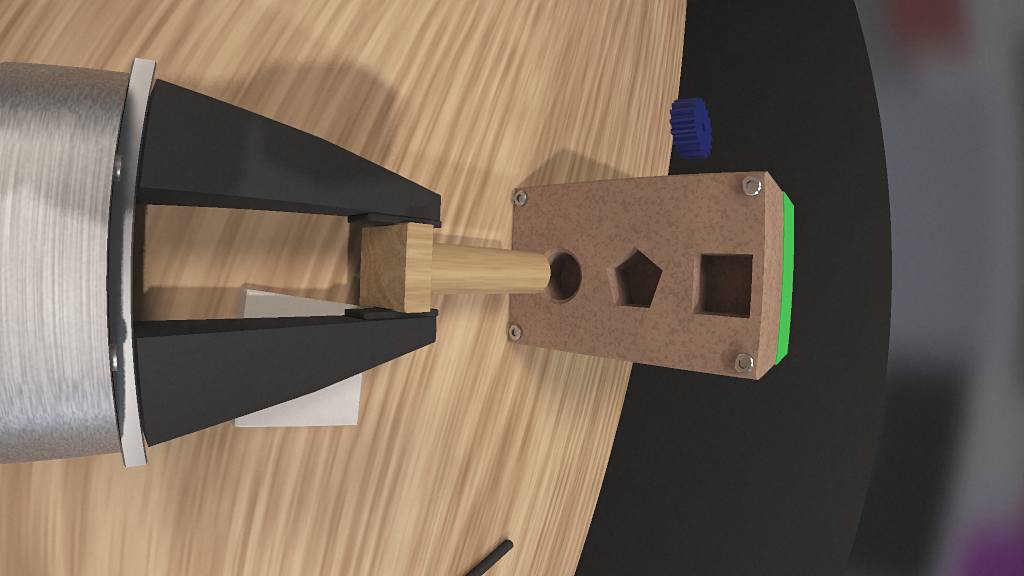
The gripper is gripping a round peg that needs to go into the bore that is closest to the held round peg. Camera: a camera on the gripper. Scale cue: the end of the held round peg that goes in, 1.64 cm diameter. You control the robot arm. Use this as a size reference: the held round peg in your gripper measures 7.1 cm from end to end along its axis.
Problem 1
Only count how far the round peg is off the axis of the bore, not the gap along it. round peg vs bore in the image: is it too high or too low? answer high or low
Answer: high

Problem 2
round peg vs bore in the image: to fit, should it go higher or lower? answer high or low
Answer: low

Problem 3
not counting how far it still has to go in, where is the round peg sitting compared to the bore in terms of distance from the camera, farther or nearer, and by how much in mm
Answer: farther, 0.9 mm

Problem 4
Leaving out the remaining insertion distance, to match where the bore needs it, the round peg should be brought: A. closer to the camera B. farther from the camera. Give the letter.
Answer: A
